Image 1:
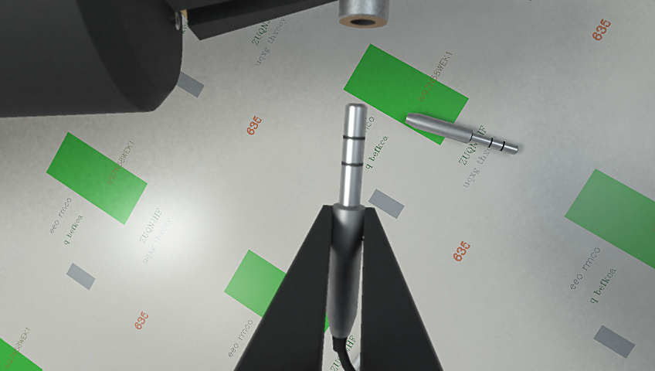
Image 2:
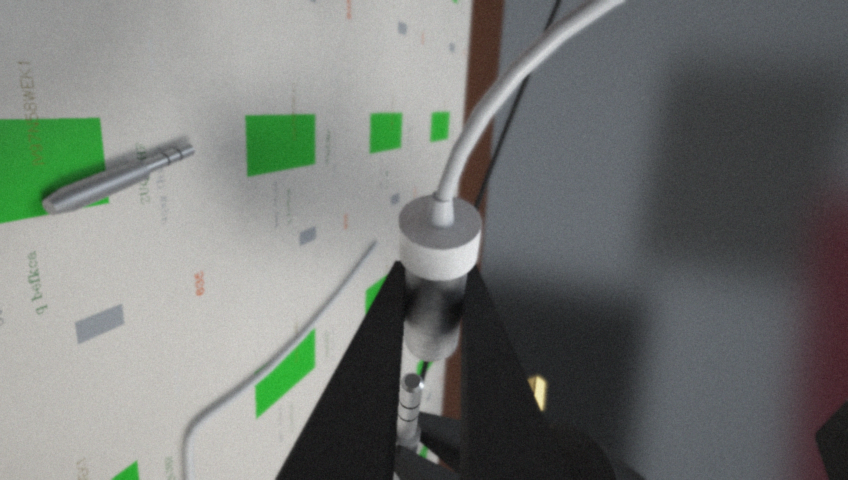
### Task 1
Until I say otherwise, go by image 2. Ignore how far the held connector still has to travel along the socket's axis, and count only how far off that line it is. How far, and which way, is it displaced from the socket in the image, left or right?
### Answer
4.3 mm left
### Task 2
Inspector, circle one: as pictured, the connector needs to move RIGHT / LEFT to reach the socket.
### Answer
Right
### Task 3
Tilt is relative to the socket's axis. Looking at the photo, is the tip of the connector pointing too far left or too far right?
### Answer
It's pointing too far right.
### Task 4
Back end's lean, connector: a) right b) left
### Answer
b
